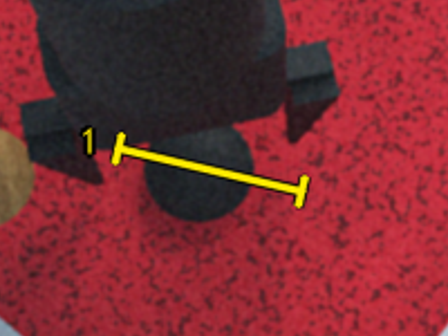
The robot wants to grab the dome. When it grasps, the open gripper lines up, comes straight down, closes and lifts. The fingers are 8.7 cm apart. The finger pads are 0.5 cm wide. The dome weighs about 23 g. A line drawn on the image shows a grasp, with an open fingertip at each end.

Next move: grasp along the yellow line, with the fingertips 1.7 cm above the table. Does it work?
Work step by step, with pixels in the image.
Open fingertips: (118, 148) and (301, 191)
Way in: clear.
The fingers overlap it by 0.9 cm from their tips.
They meet a corner or a slope.
That's too steep for friction to hold.
Answer: No
